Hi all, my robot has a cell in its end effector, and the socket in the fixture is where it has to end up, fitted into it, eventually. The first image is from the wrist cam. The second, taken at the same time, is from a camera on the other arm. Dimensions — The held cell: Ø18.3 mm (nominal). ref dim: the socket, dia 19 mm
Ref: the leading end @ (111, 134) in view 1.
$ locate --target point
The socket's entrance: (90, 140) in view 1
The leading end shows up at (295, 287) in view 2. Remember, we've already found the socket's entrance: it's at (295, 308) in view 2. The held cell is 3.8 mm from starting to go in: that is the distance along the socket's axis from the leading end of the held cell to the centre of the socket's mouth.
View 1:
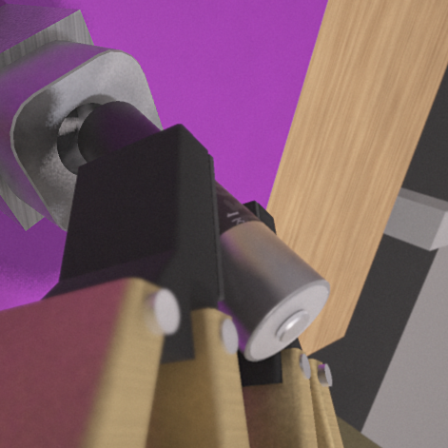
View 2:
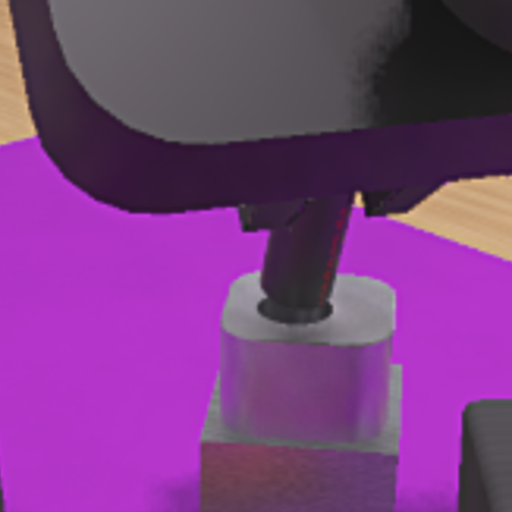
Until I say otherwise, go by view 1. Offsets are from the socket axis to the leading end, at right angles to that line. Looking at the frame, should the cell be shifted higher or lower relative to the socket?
Lower
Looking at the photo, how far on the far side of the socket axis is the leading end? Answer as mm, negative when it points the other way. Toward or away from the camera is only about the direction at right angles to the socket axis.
2.3
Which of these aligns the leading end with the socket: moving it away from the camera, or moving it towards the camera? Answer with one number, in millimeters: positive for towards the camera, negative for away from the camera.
2.3
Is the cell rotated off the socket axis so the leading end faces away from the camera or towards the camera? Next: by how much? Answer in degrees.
away, 1 deg
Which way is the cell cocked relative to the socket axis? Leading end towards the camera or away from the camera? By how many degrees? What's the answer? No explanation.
away, 1 deg
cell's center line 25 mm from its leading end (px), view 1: (162, 188)
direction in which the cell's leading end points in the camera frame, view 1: [-0.54, -0.59, 0.60]
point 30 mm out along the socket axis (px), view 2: (298, 191)
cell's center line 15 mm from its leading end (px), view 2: (306, 237)
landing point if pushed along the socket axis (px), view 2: (295, 301)
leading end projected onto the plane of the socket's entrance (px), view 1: (102, 131)
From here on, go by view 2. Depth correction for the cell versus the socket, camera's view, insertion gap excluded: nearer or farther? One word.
nearer
